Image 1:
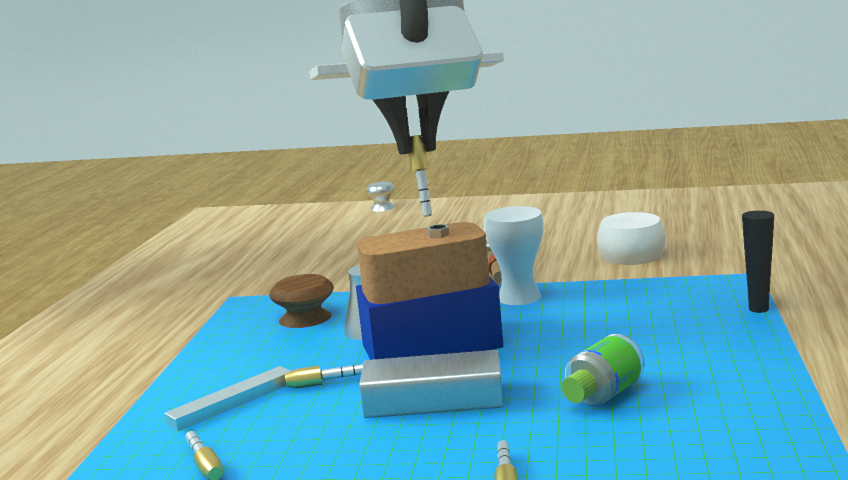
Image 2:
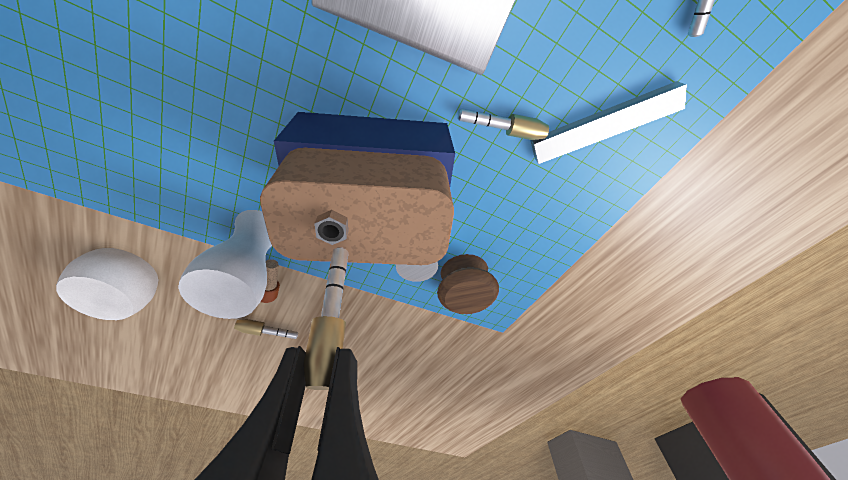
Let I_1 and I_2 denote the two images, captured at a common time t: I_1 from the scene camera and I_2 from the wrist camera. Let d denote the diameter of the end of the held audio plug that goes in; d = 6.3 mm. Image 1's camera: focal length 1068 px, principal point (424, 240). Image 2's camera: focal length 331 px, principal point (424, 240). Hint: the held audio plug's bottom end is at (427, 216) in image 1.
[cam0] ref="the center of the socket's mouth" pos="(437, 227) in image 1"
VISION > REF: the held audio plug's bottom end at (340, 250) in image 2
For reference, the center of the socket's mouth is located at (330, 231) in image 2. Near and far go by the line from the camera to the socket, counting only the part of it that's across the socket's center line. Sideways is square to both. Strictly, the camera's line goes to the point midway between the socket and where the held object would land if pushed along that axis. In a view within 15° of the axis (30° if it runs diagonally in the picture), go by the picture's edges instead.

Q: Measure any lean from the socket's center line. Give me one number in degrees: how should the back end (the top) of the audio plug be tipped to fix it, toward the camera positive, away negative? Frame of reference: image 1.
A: +18.1°
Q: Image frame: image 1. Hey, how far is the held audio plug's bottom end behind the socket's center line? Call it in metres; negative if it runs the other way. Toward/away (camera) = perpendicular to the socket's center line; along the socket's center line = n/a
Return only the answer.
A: 0.0028
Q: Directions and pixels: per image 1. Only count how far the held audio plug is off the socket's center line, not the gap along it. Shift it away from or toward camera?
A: Toward
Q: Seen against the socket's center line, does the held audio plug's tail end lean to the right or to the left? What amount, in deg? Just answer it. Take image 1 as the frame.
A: 3.5 deg left
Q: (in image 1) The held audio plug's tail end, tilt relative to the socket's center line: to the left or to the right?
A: left
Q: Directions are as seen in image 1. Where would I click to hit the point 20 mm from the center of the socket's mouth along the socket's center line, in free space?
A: (434, 196)
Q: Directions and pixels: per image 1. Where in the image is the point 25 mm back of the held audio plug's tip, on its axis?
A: (421, 177)
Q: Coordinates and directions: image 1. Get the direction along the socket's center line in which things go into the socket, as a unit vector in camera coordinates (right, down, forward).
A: [0.10, 0.95, 0.29]
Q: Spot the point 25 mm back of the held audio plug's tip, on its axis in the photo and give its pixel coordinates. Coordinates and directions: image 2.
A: (331, 308)
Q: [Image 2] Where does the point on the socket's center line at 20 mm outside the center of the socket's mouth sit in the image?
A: (320, 264)
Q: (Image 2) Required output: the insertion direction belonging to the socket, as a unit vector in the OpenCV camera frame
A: [-0.04, -0.62, 0.79]
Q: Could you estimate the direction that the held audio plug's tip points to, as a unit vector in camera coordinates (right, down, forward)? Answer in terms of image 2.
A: [0.00, -0.83, 0.55]
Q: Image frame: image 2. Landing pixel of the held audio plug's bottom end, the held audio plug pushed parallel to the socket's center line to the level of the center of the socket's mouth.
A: (343, 239)
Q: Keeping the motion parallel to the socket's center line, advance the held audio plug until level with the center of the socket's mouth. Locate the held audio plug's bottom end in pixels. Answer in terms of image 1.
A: (428, 226)
